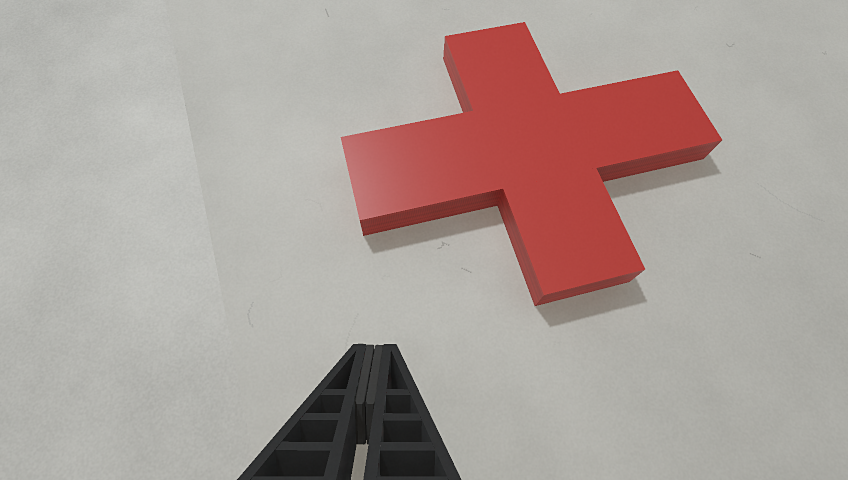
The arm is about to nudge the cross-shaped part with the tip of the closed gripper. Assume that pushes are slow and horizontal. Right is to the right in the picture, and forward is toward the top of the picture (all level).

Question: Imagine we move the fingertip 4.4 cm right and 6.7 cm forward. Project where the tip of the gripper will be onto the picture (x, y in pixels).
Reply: [527, 145]

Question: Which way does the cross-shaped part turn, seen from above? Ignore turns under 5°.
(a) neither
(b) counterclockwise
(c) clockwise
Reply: a

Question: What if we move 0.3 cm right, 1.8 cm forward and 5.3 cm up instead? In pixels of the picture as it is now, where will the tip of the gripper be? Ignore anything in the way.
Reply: [375, 195]
